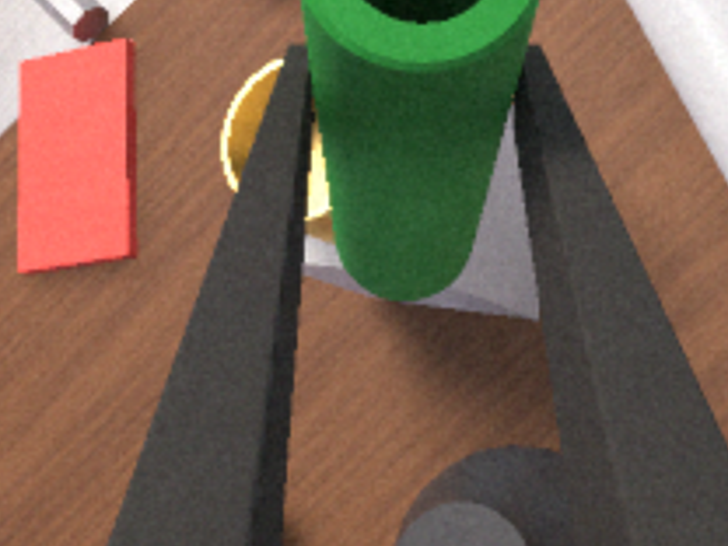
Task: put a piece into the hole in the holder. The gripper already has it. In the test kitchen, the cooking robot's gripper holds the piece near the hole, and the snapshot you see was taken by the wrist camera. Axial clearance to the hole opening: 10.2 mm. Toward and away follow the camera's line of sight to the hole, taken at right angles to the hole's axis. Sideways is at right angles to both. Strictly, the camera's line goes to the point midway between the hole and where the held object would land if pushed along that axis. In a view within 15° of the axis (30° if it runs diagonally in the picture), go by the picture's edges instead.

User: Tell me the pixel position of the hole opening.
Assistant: (296, 136)
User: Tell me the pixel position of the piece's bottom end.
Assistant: (404, 231)
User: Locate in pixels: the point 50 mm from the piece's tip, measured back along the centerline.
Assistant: (409, 146)
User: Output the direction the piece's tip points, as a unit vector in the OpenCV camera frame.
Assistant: [0.00, 0.28, 0.96]
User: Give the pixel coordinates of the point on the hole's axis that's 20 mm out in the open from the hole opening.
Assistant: (237, 107)
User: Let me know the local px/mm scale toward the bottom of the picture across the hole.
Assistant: 6.0
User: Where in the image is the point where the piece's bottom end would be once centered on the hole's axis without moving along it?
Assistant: (267, 122)
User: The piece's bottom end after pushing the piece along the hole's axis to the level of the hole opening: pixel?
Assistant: (430, 243)
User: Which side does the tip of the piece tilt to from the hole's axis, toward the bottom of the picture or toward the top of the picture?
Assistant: Down
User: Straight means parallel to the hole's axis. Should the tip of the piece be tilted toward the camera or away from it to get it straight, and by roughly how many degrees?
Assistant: Toward the camera, 21°
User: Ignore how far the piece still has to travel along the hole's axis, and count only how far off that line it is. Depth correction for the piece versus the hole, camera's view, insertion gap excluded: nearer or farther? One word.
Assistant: farther
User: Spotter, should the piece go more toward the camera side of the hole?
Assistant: No
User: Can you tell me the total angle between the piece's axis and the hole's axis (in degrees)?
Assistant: 24 degrees
